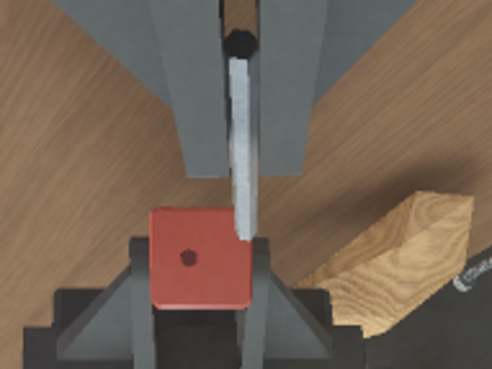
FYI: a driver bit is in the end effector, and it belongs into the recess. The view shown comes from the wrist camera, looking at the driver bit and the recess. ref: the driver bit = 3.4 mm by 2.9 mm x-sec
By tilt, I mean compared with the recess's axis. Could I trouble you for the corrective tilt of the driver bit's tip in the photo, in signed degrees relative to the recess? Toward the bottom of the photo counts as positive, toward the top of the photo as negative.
-11°

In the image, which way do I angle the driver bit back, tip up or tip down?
Tip up

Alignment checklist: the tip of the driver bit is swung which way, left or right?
right

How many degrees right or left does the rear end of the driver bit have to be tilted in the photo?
5° right.

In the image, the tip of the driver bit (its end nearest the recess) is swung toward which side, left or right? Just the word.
right

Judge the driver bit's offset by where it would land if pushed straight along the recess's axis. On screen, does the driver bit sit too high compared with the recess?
Yes

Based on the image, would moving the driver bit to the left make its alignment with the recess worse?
No

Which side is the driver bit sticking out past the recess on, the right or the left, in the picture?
right

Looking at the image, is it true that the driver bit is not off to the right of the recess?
No
